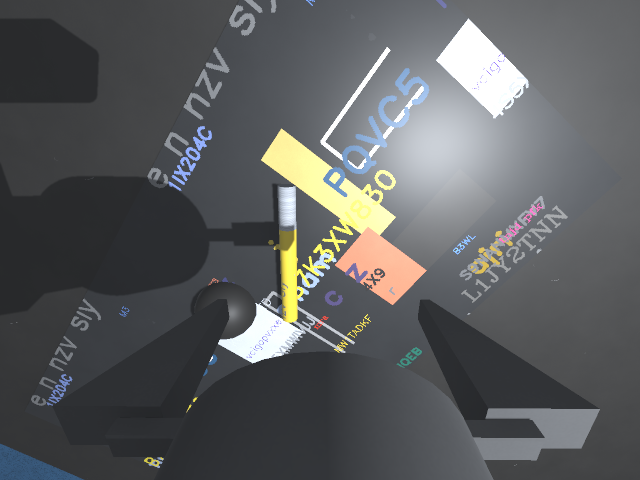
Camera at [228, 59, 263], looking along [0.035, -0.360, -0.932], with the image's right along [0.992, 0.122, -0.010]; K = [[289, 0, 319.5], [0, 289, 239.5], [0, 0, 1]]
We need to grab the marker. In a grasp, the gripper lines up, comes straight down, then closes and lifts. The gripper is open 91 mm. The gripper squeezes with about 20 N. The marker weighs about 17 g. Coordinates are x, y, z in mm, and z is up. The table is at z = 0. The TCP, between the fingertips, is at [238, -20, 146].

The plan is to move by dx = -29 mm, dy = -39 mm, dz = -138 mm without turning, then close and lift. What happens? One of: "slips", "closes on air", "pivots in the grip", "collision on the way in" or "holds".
holds

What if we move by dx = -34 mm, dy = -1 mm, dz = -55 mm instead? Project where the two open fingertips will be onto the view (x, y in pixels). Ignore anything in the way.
[201, 254] and [340, 254]

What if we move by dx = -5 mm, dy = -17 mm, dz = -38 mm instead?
[239, 295] and [385, 295]
